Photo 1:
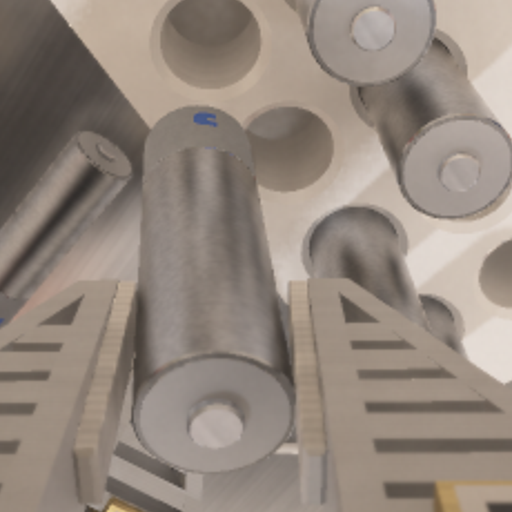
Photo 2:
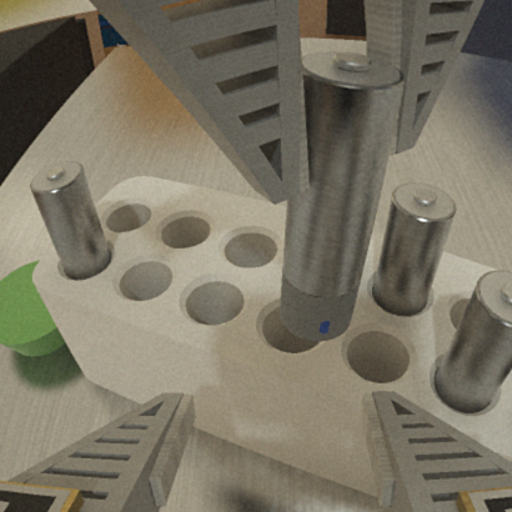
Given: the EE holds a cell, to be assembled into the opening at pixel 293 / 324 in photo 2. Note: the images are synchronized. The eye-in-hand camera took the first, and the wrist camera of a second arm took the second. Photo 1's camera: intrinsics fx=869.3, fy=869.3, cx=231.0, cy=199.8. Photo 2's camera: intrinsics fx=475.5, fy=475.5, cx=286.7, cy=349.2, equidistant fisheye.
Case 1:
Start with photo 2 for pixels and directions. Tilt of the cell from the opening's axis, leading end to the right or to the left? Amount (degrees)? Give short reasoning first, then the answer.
Leading end at [315, 313]
50 mm back along its center line: [351, 66]
If it were straight, that would be at [335, 65]
The difference has a component of 16.5 px to the right
At about 7.73 px/mm, that's 16.5 / 7.73 = 2.1 mm
Its rear end leans asin(2.1 / 50) = 2° that way, so its leading end points to the left
=> Left, 2°

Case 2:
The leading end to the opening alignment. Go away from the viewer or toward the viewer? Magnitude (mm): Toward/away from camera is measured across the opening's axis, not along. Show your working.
Photo 2: leading end at [315, 313], opening at [293, 324]
Photo 1: leading end at [197, 152], opening at [210, 45]
Let g be the gap along the axis, d the offset away from photo 2's camera, and s the offset to the right in photo 2
s ≈ 4.6 mm
In photo 2 it looks 2.2 mm out along the axis: 0.63 g + 0.77 d - 0.03 s = 2.2
In photo 1 it looks 14.2 mm out along the axis: 0.32 g - 0.74 d + 0.59 s = 14.2
Solving: g = 14.8 mm, d = -9.1 mm
=> Away, 9.1 mm

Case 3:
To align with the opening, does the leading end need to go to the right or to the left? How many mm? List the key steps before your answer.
Leading end at [315, 313], opening at [293, 324]
Gap along the axis ≈ 14.8 mm
Pushed straight in, it lands at [311, 357]
Its miss has a component of 20.2 px to the right
Scale that way ≈ 4.37 px/mm
Offset = 20.2 / 4.37 = 4.6 mm
=> Left, 4.6 mm

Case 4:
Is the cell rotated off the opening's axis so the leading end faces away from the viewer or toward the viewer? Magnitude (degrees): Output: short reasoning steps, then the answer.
Leading end at [315, 313]
50 mm back along its center line: [351, 66]
If it were straight, that would be at [335, 65]
The difference has a component of 1.0 px away from the viewer
At about 2.46 px/mm, that's 1.0 / 2.46 = 0.4 mm
Its rear end leans asin(0.4 / 50) = 0° that way
=> 0°
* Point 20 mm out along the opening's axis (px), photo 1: [211, 97]
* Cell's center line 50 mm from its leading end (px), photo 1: [215, 418]
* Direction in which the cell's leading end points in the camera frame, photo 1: [-0.06, -0.50, 0.86]
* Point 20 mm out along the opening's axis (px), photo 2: [295, 261]
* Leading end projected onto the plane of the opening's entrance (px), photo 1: [198, 109]

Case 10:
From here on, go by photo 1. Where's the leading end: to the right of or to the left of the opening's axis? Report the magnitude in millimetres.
Left, 1.8 mm

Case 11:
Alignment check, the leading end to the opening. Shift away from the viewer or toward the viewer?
Toward

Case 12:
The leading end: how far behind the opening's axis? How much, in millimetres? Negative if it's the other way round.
10.1
